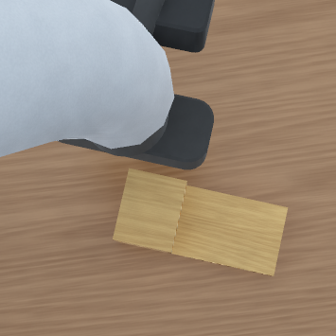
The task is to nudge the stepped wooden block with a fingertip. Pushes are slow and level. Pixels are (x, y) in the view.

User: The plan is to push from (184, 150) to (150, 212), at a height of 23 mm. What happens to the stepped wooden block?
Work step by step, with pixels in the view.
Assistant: In the view, it goes mostly down.
The center of mass is at (183, 220).
The push's line passes left of the center of mass.
Pushing down, left of the center of mass, turns it counterclockwise.
Answer: It slides, and turns counterclockwise by about 25° (seen from above).
